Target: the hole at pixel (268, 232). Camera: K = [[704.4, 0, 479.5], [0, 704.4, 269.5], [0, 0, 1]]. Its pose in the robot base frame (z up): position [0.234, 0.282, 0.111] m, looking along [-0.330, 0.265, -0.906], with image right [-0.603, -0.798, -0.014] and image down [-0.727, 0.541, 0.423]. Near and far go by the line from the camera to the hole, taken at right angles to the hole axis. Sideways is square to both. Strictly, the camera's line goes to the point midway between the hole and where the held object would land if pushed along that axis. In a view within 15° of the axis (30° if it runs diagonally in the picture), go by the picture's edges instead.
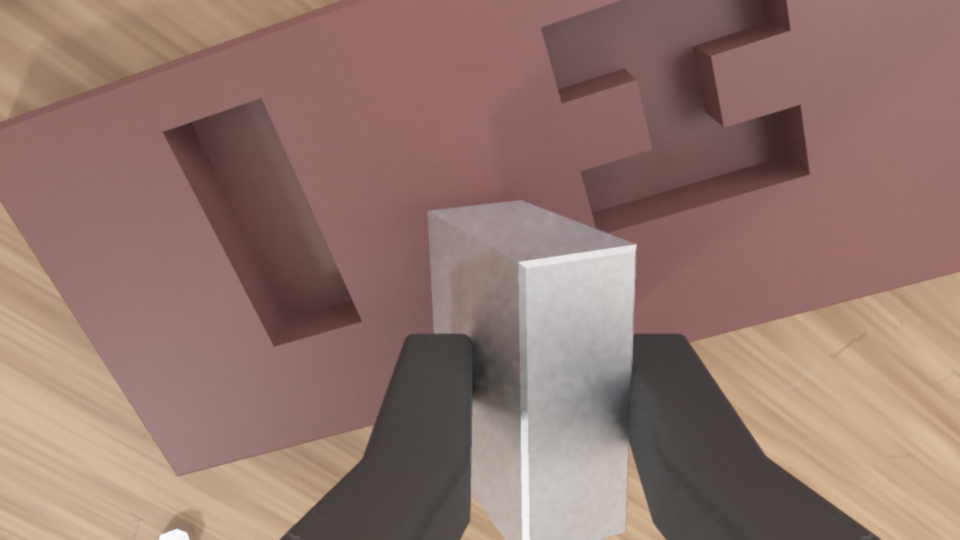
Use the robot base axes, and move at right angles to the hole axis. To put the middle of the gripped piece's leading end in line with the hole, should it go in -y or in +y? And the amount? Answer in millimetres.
19 mm +y
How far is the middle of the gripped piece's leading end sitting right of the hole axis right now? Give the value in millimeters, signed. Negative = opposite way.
34
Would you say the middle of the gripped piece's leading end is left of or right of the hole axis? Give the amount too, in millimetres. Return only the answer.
34 mm right
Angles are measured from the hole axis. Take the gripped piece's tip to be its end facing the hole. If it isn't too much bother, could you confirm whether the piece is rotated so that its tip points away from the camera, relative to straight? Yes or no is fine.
Yes
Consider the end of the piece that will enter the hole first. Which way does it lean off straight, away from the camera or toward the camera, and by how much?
Away from the camera, 17°
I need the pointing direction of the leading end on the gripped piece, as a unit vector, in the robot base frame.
[0.13, 0.41, -0.90]
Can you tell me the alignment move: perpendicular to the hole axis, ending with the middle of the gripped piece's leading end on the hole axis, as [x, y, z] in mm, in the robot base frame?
[27.5, 19.2, 0.0]
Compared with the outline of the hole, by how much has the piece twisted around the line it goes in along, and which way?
Clockwise, 18°.
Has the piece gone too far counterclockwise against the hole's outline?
No
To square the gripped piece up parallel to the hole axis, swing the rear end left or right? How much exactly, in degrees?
19° left
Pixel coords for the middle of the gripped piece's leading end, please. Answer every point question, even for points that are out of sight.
(477, 325)
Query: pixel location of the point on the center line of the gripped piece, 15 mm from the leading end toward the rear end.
(523, 364)
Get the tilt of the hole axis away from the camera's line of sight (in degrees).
28
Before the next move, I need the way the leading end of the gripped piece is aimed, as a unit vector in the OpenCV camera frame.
[-0.39, -0.26, 0.89]
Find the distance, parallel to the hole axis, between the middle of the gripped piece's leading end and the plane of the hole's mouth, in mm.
10 mm
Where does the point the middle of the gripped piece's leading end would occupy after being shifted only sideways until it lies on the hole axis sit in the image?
(247, 258)
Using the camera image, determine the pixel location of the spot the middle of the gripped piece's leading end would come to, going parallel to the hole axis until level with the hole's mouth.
(478, 294)
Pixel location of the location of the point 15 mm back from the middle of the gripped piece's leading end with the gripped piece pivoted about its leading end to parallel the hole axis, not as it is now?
(475, 385)
